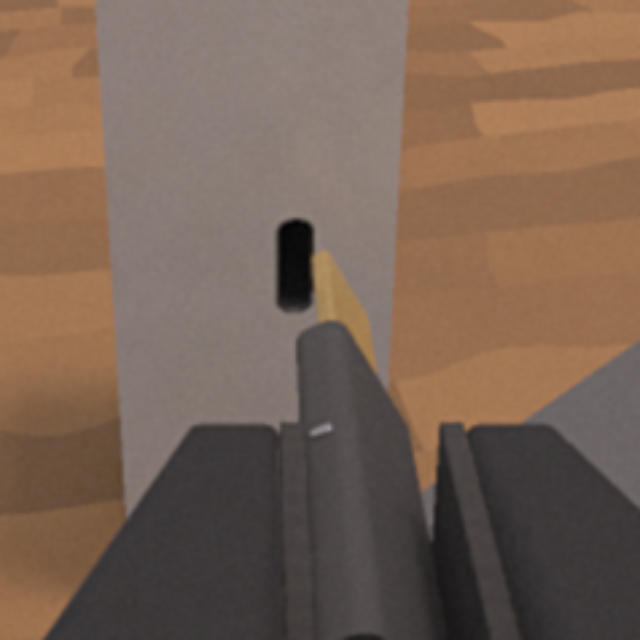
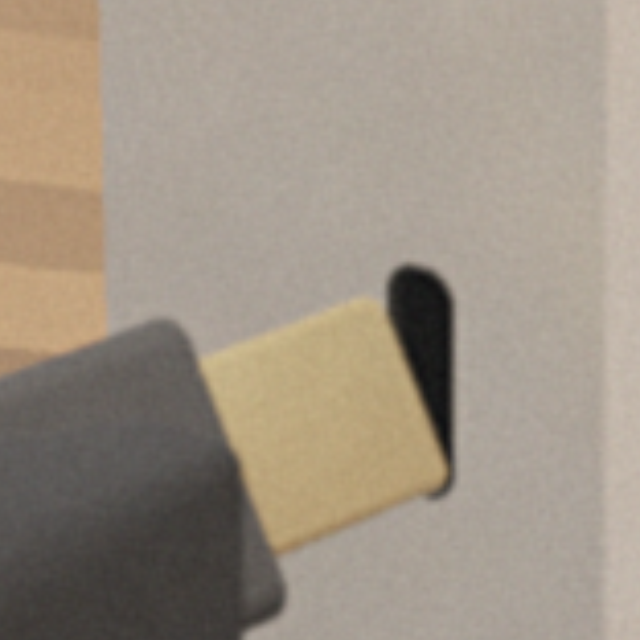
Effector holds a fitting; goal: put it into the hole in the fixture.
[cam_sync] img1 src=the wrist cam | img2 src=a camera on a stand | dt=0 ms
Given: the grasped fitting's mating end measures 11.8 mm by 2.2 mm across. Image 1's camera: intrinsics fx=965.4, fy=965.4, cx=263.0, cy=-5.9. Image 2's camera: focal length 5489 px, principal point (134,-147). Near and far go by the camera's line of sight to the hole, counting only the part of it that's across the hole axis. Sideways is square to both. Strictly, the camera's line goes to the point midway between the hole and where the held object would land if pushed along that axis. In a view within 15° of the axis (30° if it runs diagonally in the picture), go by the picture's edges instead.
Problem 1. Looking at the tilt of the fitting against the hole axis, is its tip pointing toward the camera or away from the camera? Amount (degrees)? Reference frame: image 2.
1° toward
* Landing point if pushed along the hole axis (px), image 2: (487,350)
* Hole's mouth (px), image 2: (420,382)
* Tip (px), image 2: (401,392)
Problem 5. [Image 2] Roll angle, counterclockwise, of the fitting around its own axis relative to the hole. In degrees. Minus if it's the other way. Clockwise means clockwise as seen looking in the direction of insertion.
28
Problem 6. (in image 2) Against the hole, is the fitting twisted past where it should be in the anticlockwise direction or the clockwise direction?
anticlockwise
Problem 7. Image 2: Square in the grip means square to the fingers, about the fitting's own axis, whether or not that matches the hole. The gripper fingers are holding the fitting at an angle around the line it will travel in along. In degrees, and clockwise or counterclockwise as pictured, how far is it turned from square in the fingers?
28 degrees, counterclockwise
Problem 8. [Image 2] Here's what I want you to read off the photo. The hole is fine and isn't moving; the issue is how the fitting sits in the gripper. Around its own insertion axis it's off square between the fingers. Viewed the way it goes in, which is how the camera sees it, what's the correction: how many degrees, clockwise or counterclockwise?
28 degrees clockwise
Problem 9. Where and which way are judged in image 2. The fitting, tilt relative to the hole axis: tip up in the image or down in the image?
Down
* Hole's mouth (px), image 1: (295,266)
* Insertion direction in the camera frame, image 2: [0.62, -0.21, 0.76]
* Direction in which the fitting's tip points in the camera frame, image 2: [0.65, -0.18, 0.74]
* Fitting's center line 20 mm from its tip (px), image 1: (355,403)
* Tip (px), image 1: (340,287)
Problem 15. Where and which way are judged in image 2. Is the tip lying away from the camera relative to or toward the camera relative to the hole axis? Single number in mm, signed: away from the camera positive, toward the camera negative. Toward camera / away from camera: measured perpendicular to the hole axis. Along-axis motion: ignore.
-5.7
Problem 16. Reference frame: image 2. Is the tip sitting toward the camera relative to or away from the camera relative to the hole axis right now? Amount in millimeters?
5.7 mm toward
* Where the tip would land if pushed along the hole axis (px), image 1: (332,246)
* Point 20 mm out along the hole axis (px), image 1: (308,373)
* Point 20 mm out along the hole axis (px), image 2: (216,481)
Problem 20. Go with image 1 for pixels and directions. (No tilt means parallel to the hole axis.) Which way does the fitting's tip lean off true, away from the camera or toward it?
Away
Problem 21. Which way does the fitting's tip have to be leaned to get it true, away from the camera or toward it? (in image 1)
Toward
